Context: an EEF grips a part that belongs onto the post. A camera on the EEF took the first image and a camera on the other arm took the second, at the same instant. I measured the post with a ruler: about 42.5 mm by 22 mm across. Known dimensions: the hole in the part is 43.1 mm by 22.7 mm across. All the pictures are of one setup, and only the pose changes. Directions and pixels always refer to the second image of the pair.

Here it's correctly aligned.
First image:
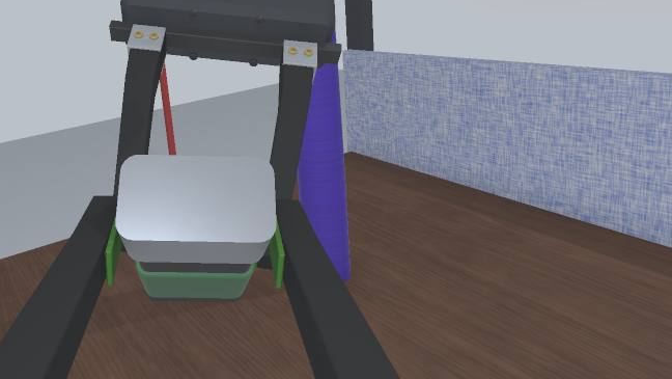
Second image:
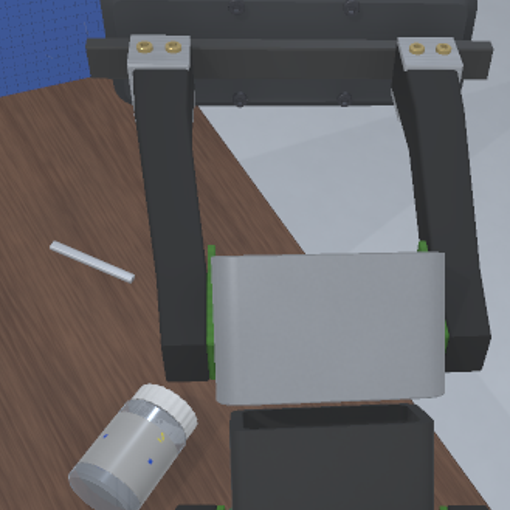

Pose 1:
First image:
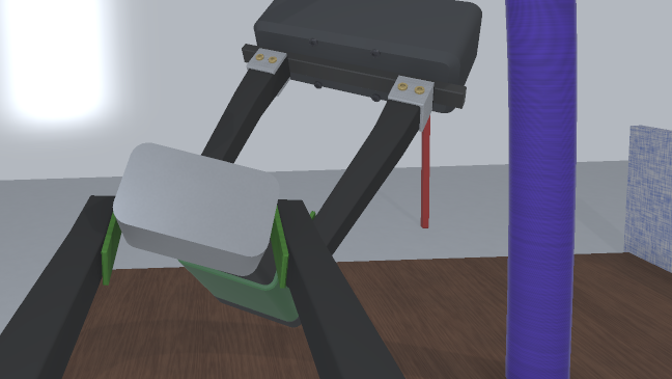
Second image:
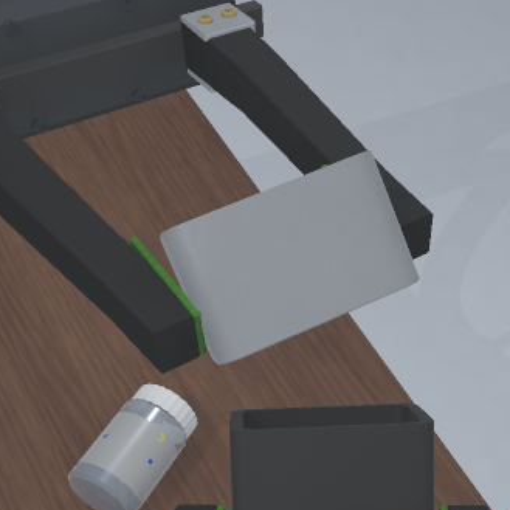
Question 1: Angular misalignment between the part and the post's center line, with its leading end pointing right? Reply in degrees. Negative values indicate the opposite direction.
21
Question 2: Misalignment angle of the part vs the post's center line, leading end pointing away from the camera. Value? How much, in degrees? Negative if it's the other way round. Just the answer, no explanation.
2
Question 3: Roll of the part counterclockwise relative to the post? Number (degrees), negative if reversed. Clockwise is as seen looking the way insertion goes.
7
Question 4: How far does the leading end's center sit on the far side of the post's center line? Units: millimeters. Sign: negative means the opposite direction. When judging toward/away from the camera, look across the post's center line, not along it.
7.2
